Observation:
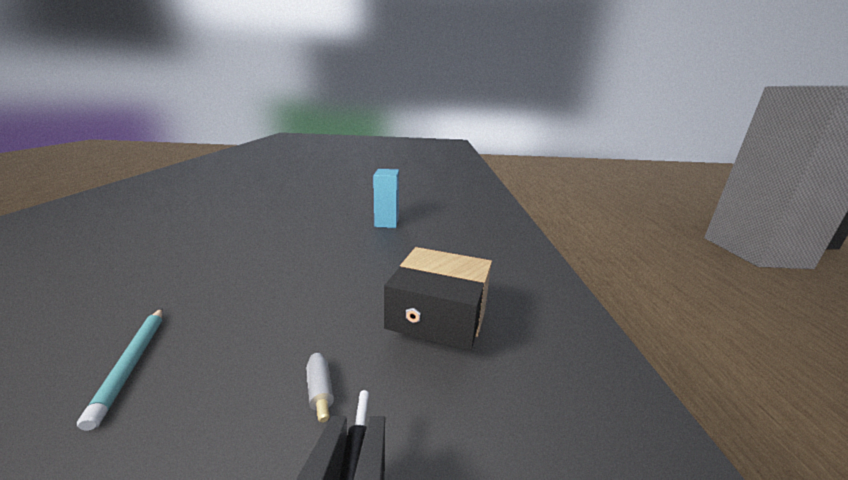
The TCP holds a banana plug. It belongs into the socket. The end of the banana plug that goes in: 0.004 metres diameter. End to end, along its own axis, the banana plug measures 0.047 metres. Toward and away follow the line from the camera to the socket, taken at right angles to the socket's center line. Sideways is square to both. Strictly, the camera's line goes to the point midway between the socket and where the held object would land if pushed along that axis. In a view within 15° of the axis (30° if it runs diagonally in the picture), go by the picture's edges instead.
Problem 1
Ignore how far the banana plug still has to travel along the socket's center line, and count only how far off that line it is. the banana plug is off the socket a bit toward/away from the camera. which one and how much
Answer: toward, 1.9 mm
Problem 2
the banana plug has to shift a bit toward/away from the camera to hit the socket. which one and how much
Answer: away, 1.9 mm
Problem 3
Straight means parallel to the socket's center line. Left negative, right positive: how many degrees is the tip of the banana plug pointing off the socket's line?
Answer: -20.4°
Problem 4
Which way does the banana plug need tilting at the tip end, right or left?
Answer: Right
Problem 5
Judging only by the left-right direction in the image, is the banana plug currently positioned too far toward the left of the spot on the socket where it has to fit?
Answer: Yes
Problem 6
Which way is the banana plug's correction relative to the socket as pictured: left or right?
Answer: Right
